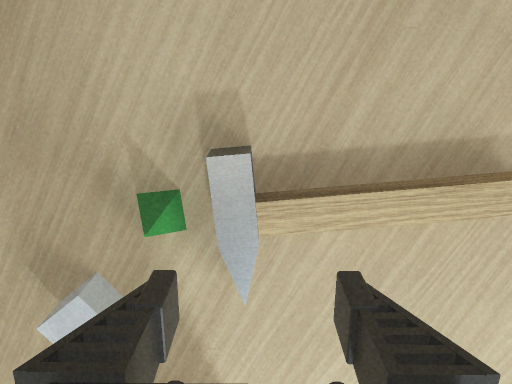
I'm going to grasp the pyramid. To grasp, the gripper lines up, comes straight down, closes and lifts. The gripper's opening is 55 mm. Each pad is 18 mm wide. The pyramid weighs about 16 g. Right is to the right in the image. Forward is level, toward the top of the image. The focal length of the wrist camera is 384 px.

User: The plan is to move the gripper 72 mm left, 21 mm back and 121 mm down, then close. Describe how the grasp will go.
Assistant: It's held firmly, and lifts cleanly.

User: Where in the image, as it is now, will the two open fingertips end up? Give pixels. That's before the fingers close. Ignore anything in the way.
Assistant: (108, 223) and (190, 224)

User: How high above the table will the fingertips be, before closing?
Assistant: 38 mm

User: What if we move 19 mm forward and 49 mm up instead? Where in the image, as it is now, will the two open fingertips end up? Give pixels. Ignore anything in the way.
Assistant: (127, 343) and (383, 345)

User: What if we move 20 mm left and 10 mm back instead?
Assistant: (124, 319) and (277, 320)

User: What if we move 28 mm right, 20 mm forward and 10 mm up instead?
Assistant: (256, 258) and (433, 259)

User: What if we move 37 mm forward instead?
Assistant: (171, 194) and (341, 195)
